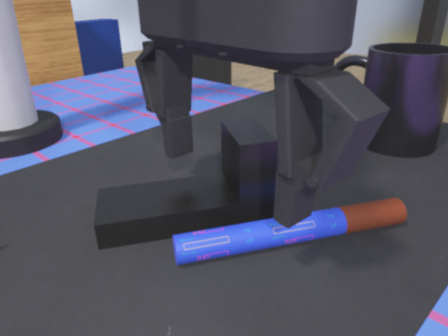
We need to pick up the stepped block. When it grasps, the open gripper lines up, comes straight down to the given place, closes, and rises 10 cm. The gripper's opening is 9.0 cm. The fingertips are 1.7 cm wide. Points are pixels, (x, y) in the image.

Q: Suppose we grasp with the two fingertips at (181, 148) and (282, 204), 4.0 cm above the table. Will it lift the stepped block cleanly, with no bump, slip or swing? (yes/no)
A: no
